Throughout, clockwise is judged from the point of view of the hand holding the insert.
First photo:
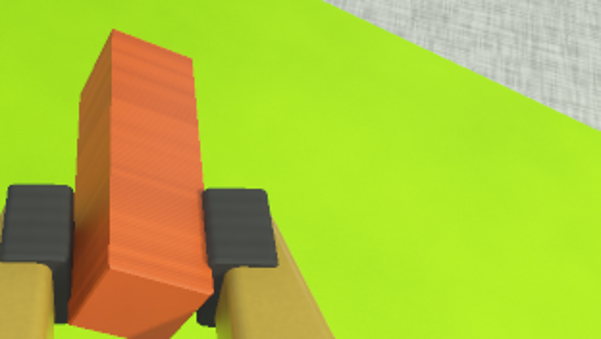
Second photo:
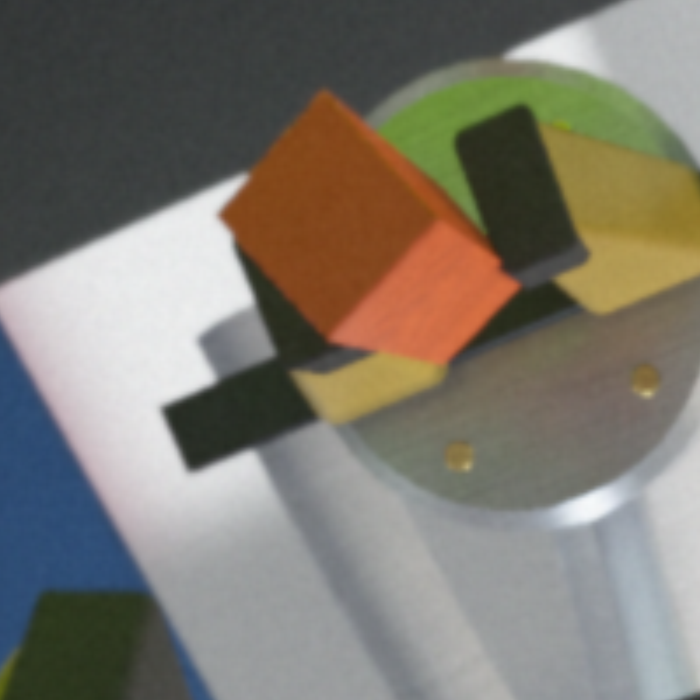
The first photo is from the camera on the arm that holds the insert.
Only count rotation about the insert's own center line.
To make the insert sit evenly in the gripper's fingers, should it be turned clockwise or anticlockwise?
anticlockwise
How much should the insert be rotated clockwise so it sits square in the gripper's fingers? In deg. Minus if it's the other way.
-22
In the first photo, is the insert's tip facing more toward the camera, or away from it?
away
